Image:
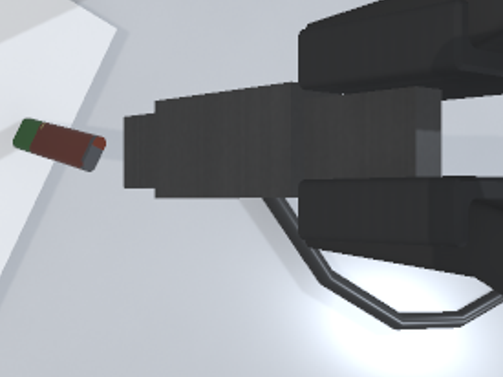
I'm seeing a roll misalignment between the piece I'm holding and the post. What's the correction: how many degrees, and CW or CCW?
22° CW

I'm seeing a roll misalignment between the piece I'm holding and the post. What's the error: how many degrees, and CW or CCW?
22° CCW

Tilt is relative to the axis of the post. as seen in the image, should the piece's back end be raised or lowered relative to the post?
it should be lowered.

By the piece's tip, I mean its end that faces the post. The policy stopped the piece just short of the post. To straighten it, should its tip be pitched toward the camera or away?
Its tip should be pitched away from the camera.

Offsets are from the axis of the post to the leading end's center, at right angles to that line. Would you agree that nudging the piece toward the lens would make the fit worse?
Yes

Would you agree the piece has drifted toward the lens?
Yes

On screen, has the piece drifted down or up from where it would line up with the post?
Up

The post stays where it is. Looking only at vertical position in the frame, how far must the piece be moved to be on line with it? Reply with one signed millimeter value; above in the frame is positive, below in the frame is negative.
-2.2 mm

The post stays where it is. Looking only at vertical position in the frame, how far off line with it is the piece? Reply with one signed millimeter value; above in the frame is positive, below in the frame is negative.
+2.2 mm
